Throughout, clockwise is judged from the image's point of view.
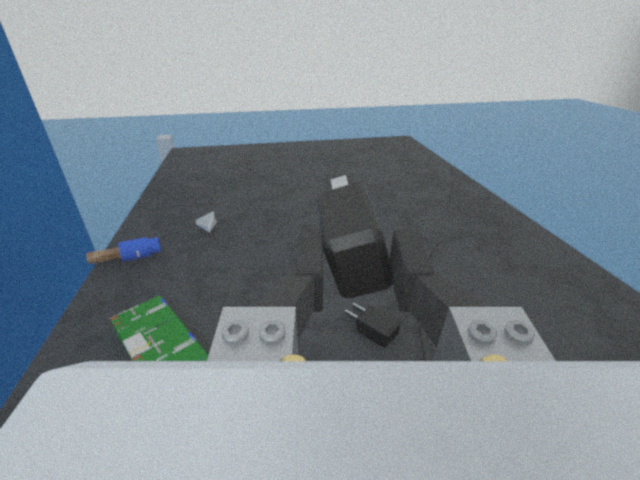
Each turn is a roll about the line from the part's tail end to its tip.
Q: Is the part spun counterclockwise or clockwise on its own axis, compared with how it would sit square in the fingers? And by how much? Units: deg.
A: Counterclockwise, 16.6°
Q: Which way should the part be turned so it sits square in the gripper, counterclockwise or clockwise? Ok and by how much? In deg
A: Clockwise, 16.6°
